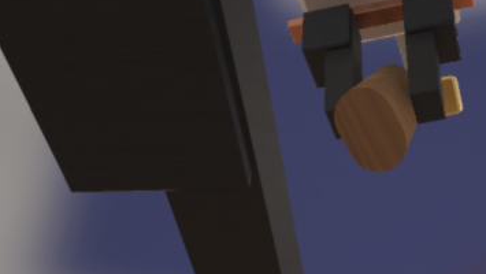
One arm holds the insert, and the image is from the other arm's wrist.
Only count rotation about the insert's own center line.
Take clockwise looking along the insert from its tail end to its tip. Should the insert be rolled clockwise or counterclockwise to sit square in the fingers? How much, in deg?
Counterclockwise, 17 degrees
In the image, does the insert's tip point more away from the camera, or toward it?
Toward
